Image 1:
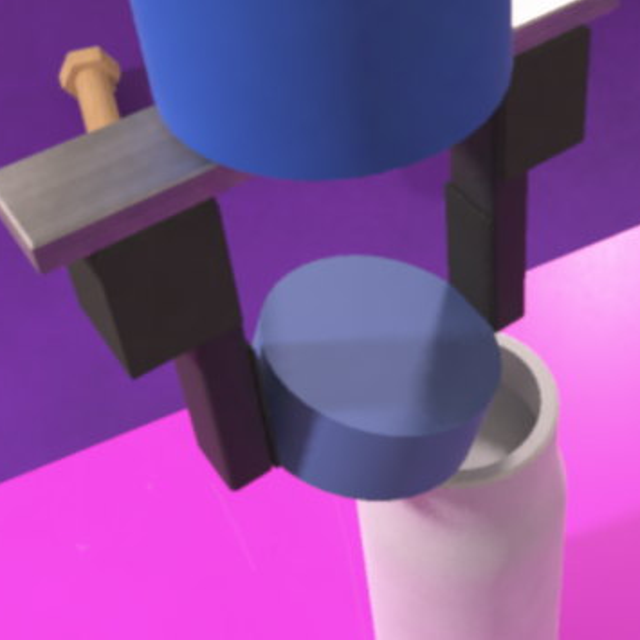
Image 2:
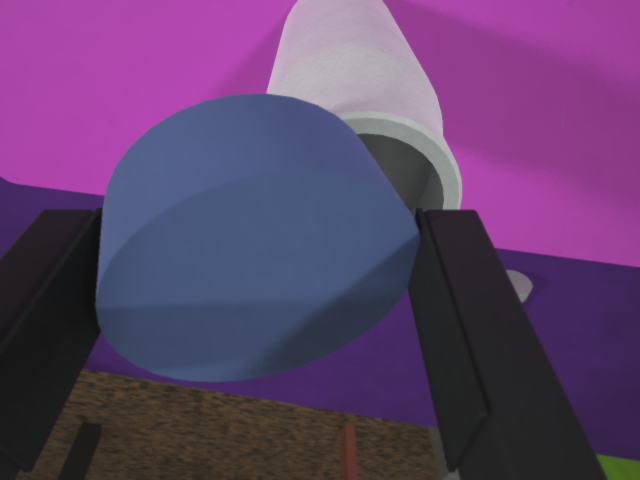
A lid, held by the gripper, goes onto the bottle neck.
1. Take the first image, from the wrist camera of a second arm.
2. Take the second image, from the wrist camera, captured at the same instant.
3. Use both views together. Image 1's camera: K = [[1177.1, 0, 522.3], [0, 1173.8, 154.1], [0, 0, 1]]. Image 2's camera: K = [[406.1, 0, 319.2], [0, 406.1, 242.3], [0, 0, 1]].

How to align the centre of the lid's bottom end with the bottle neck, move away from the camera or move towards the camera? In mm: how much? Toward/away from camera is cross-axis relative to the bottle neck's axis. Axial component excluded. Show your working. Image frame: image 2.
Image 2: leading end at (251, 218), bottle neck at (358, 211)
Image 1: leading end at (361, 404), bottle neck at (459, 399)
Let g be the gap along the axis, d the offset away from image 2's camera, and s the offset to the right in image 2
s ≈ -20.6 mm
In image 2 it looks -1.2 mm out along the axis: 0.6 g + 0.78 d + 0.16 s = -1.2
In image 1 it looks 0.1 mm out along the axis: 0.61 g - 0.67 d + 0.43 s = 0.1
Solving: g = 9.6 mm, d = -4.7 mm
So: 4.7 mm away
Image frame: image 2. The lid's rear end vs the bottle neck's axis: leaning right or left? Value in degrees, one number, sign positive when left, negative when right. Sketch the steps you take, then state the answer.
Leading end at (251, 218)
10 mm back along its center line: (263, 258)
If it were straight, that would be at (244, 256)
The difference has a component of 18.4 px right
At about 6.11 px/mm, that's 18.4 / 6.11 = 3.0 mm
Its rear end leans asin(3.0 / 10) = 17° that way, so its leading end points left
So: -17
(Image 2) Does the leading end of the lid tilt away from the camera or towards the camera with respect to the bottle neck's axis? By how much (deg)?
6° towards
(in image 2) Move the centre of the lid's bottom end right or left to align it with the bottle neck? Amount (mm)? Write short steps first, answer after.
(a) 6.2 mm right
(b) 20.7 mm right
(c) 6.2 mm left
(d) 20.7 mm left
Leading end at (251, 218), bottle neck at (358, 211)
Gap along the axis ≈ 9.6 mm
Pushed straight on, it lands at (257, 189)
Its miss has a component of 101.2 px left
Scale that way ≈ 4.9 px/mm
Offset = 101.2 / 4.9 = 20.7 mm
So: b
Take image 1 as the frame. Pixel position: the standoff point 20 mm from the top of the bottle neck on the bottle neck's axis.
(457, 338)
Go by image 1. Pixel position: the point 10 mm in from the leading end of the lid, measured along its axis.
(373, 370)
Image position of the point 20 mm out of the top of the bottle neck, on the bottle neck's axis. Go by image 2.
(367, 281)
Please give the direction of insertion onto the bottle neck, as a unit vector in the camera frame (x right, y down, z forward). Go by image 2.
[0.00, -0.66, 0.76]
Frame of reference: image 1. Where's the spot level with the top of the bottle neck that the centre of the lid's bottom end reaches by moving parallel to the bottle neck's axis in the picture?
(364, 433)
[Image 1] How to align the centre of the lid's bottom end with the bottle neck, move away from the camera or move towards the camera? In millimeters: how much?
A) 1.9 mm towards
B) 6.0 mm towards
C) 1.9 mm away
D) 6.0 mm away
D
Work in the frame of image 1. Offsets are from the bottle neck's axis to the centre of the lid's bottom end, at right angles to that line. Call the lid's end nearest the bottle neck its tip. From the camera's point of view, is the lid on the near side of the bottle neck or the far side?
The near side.
